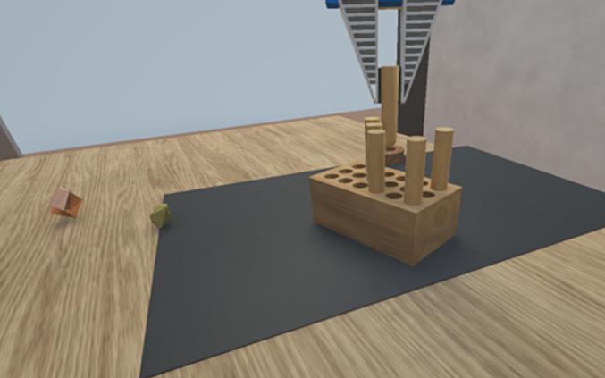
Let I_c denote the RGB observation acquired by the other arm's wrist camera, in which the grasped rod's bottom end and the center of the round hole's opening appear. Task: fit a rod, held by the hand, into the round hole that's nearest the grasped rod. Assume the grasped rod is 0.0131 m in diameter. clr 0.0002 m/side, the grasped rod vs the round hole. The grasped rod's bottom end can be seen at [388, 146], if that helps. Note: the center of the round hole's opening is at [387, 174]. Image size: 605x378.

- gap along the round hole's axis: 23.8 mm
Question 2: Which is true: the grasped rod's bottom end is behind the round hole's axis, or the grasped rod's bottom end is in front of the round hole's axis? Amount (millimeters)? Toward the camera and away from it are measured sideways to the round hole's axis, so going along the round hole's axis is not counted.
Can't tell exactly from this view: somewhere between 8.0 mm in front and 4.0 mm behind. A closer look or another angle would help.
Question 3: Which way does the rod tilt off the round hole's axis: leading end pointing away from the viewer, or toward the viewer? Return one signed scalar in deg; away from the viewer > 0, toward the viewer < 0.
0
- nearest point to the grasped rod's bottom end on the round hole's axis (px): [387, 146]
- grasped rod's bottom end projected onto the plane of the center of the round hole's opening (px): [388, 174]
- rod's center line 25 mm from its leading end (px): [389, 115]
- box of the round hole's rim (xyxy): [379, 171, 395, 176]
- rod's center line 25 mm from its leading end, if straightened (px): [389, 115]
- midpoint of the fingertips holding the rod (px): [389, 102]
